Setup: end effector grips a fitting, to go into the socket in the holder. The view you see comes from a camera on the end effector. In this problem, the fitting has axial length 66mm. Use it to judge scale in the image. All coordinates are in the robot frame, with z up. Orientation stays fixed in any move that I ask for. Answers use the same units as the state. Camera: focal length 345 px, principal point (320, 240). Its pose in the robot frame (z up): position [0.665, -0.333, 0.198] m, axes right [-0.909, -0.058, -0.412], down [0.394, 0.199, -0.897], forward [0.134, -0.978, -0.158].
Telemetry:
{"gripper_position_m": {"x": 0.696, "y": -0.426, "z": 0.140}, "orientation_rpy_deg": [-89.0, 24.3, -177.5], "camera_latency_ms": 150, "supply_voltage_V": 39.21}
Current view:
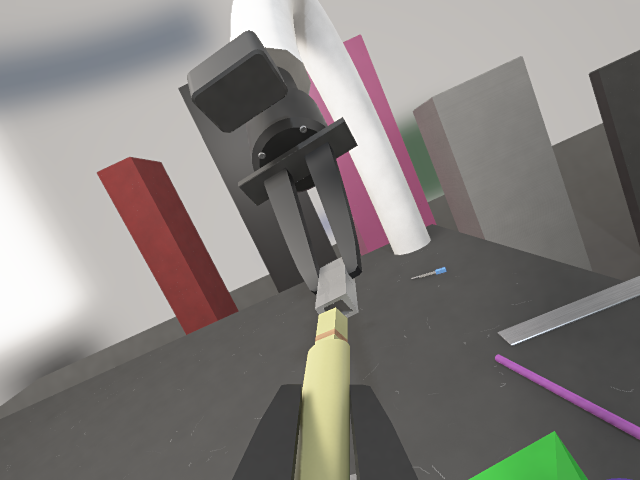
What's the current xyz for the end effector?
{"x": 0.696, "y": -0.426, "z": 0.140}
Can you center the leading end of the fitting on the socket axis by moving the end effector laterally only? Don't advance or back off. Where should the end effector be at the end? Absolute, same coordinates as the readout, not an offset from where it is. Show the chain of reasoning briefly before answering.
Now at {"x": 0.696, "y": -0.426, "z": 0.140}
Move by {"x": -0.001, "y": 0.000, "z": -0.003}
x: 0.696 - 0.001 = 0.695
y: -0.426 + 0.000 = -0.426
z: 0.140 - 0.003 = 0.137
=> {"x": 0.695, "y": -0.426, "z": 0.137}
